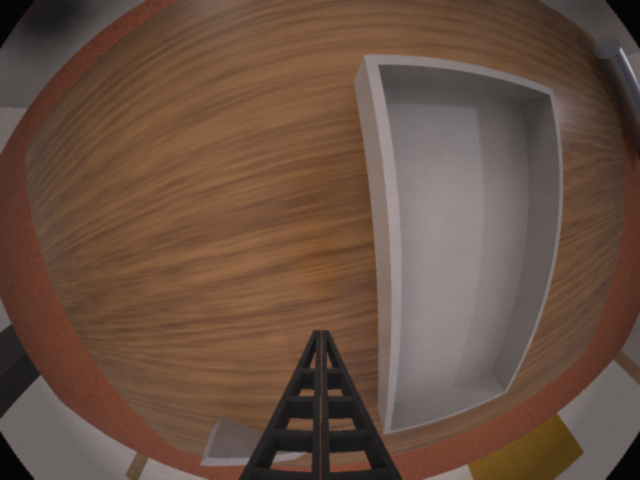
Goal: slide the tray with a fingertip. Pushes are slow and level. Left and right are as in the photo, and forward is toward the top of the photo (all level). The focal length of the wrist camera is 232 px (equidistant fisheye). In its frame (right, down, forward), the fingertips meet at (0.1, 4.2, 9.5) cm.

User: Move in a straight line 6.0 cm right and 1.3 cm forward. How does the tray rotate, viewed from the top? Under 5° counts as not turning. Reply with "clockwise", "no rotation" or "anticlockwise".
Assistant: no rotation

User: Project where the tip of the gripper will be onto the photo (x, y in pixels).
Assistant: (453, 305)

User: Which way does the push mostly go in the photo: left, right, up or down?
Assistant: right

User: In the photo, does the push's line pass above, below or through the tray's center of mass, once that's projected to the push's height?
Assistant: Through it

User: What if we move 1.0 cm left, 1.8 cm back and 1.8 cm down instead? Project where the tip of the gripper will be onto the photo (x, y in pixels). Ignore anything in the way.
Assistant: (302, 341)

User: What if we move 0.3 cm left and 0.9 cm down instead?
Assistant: (315, 324)
